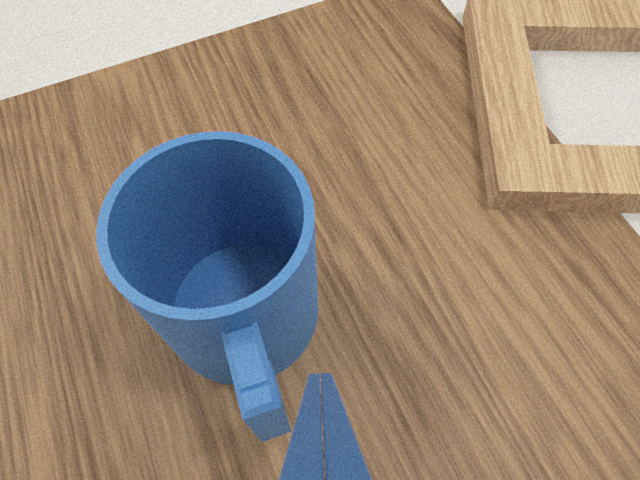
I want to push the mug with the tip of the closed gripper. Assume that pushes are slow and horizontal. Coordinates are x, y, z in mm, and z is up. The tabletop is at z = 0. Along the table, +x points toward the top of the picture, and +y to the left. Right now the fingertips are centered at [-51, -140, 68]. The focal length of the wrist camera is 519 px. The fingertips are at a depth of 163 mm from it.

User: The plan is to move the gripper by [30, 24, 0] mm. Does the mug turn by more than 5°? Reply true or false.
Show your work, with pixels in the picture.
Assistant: The push goes from [320, 378] to [250, 290].
In the picture, it goes mostly up.
The center of mass is at [234, 290]. Projected to the push's height, it's at [220, 256].
The push's line passes through the center of mass.
Pushing up, through the center of mass, slides it with almost no turn.
Answer: false

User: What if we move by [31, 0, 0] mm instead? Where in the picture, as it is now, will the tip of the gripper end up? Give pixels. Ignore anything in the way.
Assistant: [319, 286]

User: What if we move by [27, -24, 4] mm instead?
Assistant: [393, 294]

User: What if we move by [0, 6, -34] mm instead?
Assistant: [306, 400]

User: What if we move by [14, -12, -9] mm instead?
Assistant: [355, 344]
